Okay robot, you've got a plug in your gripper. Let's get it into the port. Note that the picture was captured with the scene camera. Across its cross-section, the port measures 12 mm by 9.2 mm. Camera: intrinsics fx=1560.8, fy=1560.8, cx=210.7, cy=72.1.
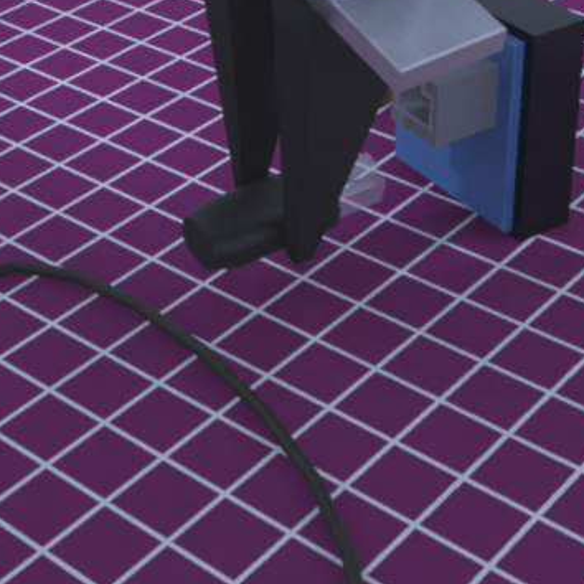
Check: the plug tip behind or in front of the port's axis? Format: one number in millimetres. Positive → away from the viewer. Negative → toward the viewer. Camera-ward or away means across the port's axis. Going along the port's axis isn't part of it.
+10.2
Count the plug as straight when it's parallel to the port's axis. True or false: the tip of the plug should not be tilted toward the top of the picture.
True
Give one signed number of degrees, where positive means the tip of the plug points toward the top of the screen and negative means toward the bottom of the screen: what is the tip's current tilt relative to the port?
2
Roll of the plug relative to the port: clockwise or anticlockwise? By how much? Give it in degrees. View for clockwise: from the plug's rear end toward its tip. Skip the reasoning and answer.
Clockwise, 16°
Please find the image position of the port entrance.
x=413, y=102
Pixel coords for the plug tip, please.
x=369, y=175
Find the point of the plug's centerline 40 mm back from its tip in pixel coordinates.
x=231, y=230
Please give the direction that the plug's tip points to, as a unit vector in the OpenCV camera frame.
[0.83, -0.28, 0.48]
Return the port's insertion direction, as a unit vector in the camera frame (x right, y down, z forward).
[0.86, -0.26, 0.45]
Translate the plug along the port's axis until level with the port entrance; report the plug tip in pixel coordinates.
x=409, y=160
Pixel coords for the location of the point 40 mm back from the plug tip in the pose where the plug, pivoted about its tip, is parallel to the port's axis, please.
x=226, y=227
